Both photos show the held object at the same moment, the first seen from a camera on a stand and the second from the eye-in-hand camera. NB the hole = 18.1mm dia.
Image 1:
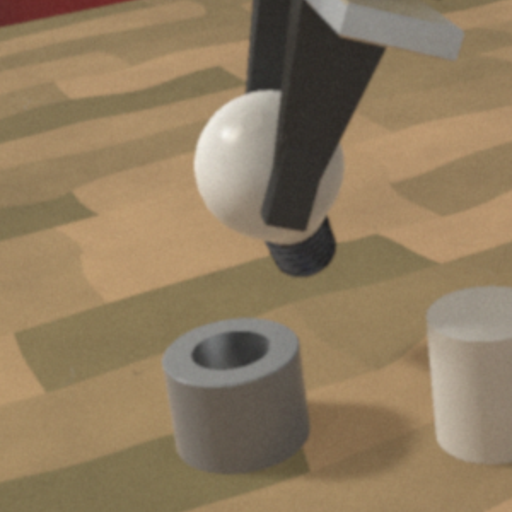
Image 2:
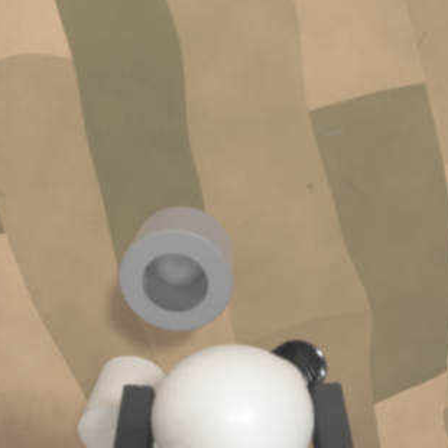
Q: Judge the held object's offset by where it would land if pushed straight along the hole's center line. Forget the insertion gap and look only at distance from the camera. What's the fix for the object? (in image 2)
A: Move it toward the camera.
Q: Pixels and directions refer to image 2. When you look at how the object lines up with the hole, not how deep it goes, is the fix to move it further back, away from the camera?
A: No
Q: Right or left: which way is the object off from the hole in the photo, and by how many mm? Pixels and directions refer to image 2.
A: Right, 33.5 mm
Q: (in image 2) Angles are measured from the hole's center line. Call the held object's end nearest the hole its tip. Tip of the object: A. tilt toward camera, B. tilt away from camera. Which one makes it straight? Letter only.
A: A
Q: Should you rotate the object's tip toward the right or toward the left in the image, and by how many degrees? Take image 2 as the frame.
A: Toward the left, 30°
